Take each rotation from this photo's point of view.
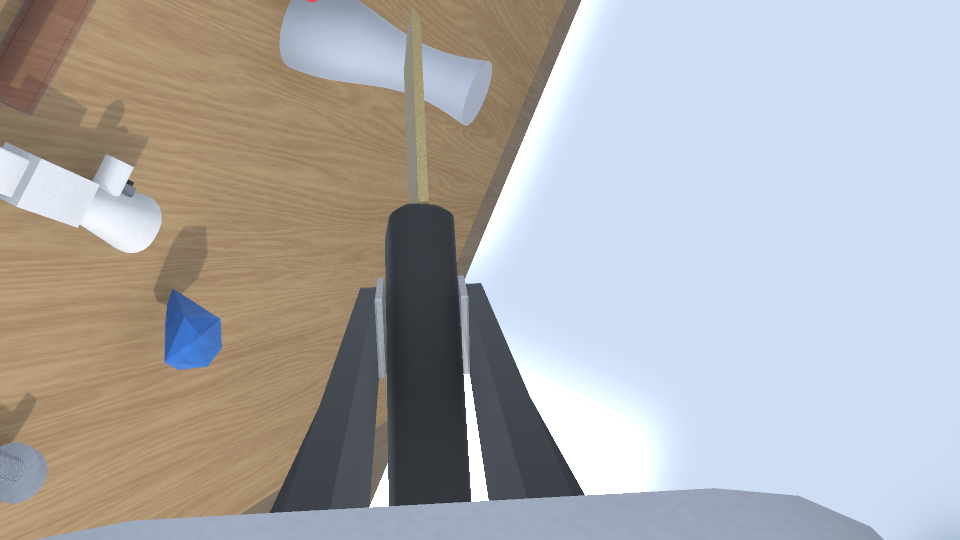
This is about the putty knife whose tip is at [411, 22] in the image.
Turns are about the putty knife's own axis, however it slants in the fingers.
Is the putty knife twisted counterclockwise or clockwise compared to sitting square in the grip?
Clockwise

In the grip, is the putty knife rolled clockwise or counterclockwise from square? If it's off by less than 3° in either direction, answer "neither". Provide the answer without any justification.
Clockwise
